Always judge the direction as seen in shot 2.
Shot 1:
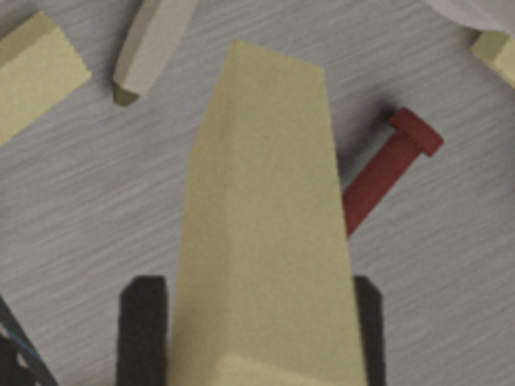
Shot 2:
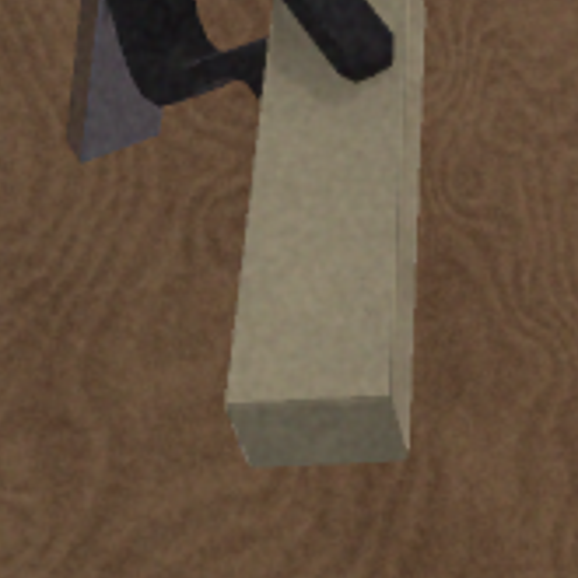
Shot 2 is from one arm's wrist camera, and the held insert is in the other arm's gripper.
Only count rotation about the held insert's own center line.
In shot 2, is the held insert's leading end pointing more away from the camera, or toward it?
toward
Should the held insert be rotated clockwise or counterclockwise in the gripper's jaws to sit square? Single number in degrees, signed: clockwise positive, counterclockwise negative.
19.9
